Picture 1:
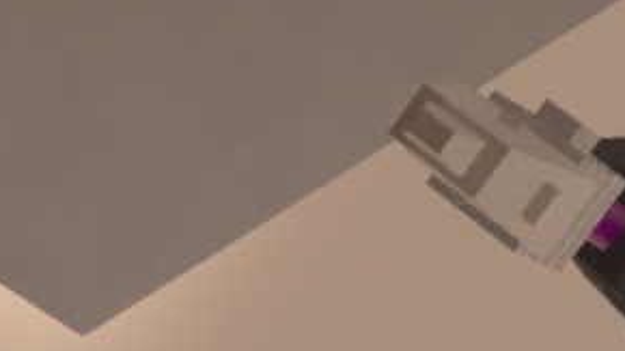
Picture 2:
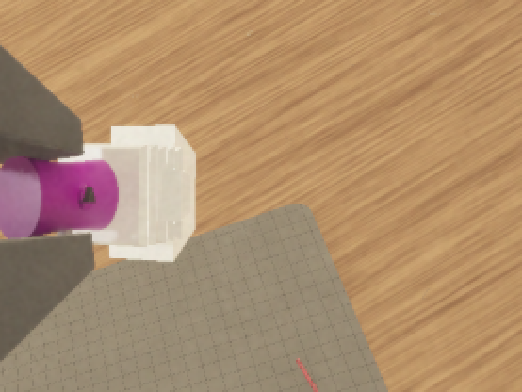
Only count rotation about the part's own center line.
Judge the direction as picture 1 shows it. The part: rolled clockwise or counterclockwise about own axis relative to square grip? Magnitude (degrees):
counterclockwise, 8 deg
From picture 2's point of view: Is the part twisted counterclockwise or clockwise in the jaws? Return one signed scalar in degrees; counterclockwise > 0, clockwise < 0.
-8
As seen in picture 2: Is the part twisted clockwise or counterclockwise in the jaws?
clockwise
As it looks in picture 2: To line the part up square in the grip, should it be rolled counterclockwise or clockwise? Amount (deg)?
counterclockwise, 8 deg
